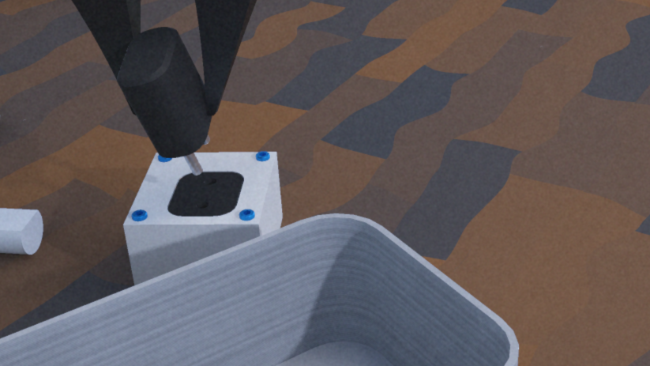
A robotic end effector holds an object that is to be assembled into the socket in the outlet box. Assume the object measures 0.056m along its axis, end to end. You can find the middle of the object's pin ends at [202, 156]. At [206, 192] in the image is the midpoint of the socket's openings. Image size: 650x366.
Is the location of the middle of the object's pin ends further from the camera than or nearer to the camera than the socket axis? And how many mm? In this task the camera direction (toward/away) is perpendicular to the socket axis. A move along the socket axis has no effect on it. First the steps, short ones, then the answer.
Lower end at [202, 156], socket at [206, 192]
Gap along the axis ≈ 17.6 mm
Pushed straight in, it lands at [207, 192]
Its miss has a component of 0.2 px further from the camera
Scale that way ≈ 1.21 px/mm
Offset = 0.2 / 1.21 = 0.2 mm
Answer: further, 0.2 mm
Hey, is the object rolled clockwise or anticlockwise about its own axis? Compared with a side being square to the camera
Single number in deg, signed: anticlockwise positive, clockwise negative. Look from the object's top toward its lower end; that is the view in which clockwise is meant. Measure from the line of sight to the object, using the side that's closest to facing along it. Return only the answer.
-27
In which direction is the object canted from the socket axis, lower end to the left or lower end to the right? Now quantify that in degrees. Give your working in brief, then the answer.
Lower end at [202, 156]
50 mm back along its center line: [152, 64]
If it were straight, that would be at [187, 47]
The difference has a component of 37.0 px to the left
At about 2.6 px/mm, that's 37.0 / 2.6 = 14.2 mm
Its top leans asin(14.2 / 50) = 16° that way, so its lower end points to the right
Answer: right, 16 degrees
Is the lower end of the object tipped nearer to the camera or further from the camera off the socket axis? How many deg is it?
further, 8 degrees
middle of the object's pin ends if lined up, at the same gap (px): [201, 157]
